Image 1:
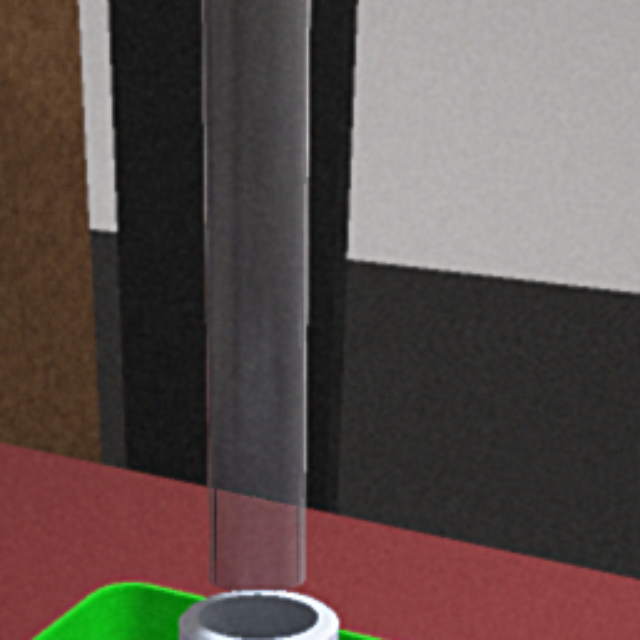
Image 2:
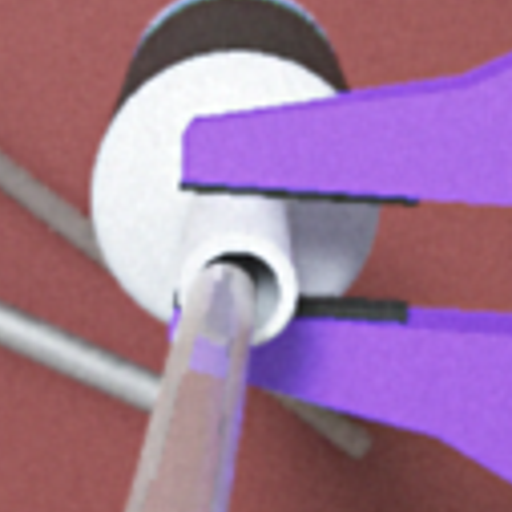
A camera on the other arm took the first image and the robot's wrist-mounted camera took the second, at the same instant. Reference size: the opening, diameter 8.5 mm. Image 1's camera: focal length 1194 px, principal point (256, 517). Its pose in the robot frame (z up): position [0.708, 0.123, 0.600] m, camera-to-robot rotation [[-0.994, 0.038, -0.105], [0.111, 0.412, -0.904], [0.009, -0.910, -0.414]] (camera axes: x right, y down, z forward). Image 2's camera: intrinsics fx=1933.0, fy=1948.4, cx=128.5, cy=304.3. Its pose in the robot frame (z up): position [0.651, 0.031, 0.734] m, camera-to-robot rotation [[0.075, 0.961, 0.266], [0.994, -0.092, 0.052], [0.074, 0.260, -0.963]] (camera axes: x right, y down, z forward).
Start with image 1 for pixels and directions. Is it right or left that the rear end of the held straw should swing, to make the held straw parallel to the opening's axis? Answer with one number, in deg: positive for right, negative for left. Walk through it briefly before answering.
Leading end at (257, 578)
30 mm back along its center line: (256, 130)
If it were straight, that would be at (257, 129)
The difference has a component of 1.0 px left
At about 15.8 px/mm, that's 1.0 / 15.8 = 0.1 mm
Its rear end leans asin(0.1 / 30) = 0° that way
So: 0

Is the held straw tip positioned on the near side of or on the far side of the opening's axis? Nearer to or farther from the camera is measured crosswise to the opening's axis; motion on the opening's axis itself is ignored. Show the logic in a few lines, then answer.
Image 1: leading end at (257, 578), opening at (258, 616)
Image 2: leading end at (221, 299), opening at (237, 292)
Let g be the gap along the axis, d the offset away from image 1's camera, and s the offset to the right in image 1
s ≈ -0.1 mm
In image 1 it looks 2.6 mm out along the axis: 0.93 g + 0.38 d = 2.6
In image 2 it looks -1.5 mm across the axis (right is positive): -1.0 d + 0.07 s = -1.5
Solving: g = 2.2 mm, d = 1.5 mm
So: far side

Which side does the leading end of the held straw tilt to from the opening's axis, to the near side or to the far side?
near side

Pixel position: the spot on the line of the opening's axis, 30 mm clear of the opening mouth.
(258, 166)

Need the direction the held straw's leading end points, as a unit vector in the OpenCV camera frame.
[0.00, 0.97, 0.25]

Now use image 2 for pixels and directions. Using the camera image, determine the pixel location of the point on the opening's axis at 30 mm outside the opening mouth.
(239, 391)

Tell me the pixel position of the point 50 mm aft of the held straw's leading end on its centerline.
(181, 491)

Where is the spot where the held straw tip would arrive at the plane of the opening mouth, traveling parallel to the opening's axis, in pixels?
(221, 293)

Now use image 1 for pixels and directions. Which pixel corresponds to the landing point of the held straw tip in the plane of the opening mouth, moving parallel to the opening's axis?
(257, 608)

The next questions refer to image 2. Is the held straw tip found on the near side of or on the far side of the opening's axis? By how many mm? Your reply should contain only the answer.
0.0 mm
